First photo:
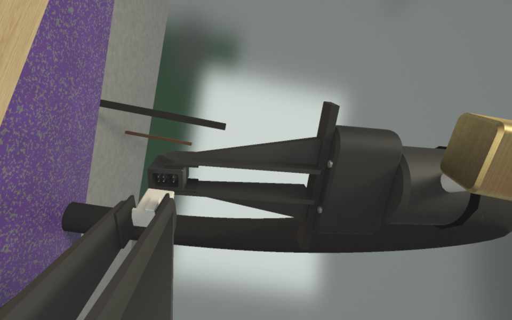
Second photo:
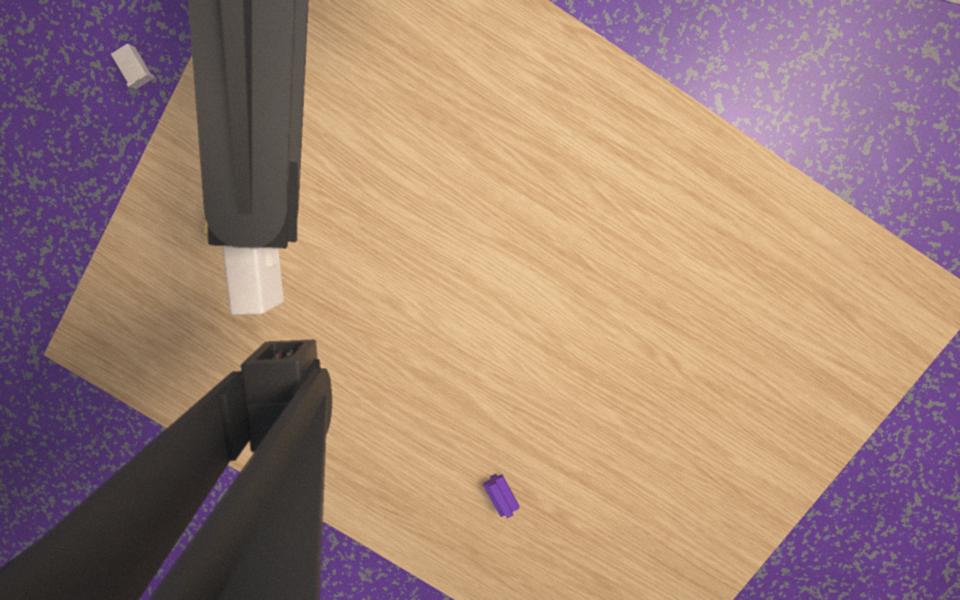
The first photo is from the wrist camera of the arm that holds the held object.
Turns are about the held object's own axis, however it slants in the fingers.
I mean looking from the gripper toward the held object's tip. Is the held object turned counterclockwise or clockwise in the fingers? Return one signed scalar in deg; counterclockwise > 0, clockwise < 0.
-12

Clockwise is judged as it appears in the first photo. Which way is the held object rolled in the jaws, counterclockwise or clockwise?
clockwise
